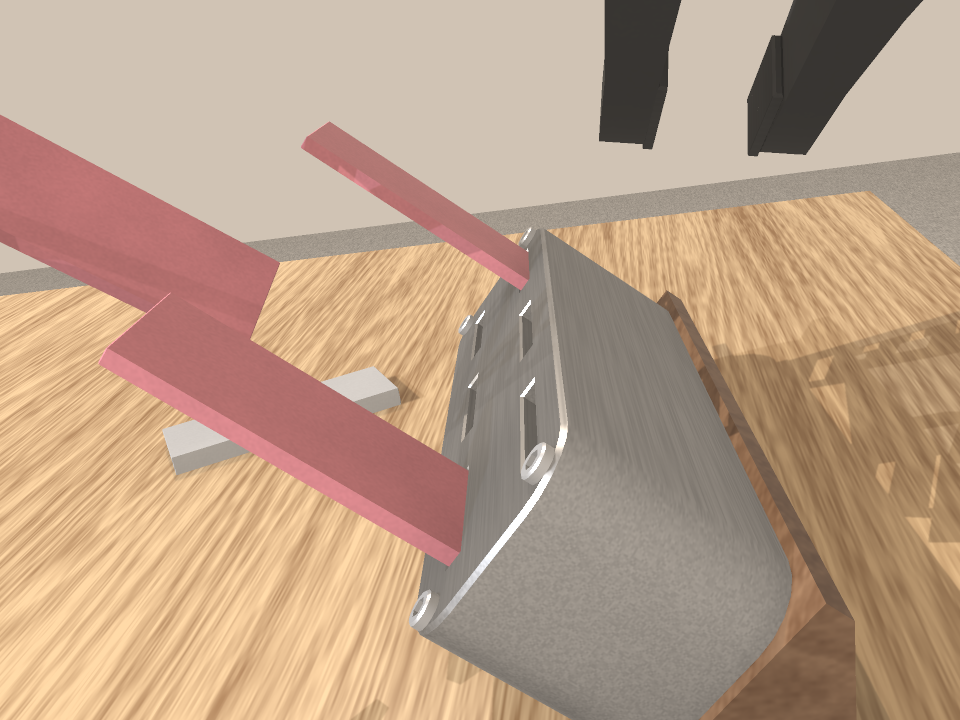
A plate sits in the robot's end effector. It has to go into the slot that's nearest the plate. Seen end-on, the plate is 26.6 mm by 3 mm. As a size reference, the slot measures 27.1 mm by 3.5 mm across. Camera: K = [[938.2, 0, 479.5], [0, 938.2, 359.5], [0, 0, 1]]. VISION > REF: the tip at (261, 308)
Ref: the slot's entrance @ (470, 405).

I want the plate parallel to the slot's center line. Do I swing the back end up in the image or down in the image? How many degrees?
up, 4°

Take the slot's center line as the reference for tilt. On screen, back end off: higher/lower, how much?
Lower, 4°

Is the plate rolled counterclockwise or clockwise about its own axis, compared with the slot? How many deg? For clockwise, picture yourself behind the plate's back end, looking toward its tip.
clockwise, 21°

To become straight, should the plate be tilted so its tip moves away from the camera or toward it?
It should be tilted so its tip moves toward the camera.

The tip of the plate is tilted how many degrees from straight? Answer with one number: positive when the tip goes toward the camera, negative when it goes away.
-9°

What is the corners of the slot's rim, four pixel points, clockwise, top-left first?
(477, 374), (471, 427), (462, 440), (468, 386)

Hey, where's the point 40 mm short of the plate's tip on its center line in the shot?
(67, 210)

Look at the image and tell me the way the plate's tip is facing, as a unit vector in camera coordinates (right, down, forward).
[0.83, 0.44, 0.32]

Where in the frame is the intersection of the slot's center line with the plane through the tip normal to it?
(275, 285)

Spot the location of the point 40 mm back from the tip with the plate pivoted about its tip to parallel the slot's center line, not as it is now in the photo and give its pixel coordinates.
(81, 199)

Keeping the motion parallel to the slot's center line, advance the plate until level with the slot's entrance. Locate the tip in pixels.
(456, 427)
